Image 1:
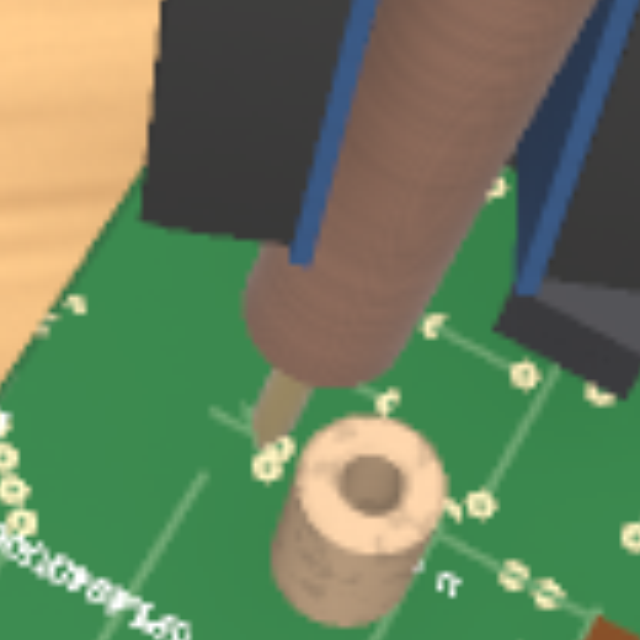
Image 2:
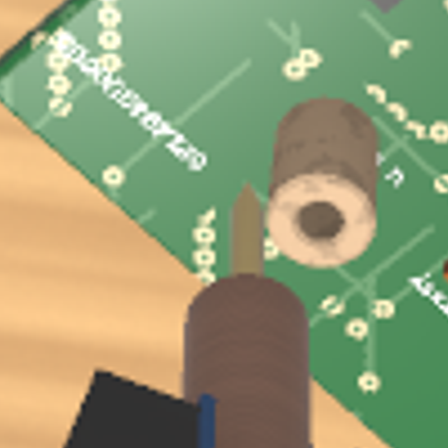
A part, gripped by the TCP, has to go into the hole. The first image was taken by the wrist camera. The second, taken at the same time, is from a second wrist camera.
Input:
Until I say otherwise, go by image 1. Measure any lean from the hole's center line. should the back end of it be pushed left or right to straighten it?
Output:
left

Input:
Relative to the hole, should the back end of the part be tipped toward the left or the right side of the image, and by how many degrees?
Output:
Toward the left side, 4 degrees

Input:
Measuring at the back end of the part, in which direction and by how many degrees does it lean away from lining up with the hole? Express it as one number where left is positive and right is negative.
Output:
-4°

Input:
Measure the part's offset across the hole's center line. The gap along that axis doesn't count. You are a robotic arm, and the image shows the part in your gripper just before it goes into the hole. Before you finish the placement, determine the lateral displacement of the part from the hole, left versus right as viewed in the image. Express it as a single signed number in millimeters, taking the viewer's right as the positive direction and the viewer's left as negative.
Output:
-5.9 mm
